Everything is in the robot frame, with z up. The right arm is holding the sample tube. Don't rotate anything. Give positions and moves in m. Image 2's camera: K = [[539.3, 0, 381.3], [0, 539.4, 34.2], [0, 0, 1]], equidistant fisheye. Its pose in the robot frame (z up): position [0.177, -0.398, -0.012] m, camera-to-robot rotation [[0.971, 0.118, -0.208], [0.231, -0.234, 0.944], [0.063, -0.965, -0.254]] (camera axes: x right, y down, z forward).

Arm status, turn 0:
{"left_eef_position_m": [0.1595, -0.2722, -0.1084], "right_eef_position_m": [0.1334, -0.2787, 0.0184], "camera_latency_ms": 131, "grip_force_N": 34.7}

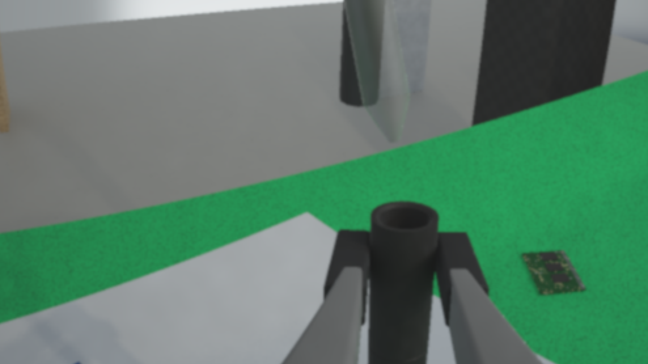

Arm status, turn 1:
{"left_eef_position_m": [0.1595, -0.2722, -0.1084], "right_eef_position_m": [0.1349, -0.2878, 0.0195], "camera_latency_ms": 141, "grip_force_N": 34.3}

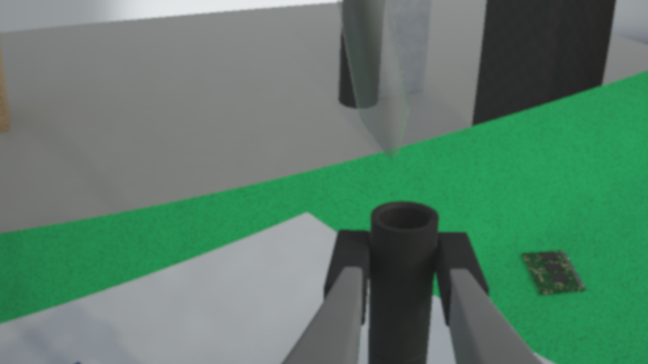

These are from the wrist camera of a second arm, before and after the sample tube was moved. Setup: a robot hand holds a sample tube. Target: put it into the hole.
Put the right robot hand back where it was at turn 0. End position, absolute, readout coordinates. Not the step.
[0.1334, -0.2787, 0.0184]
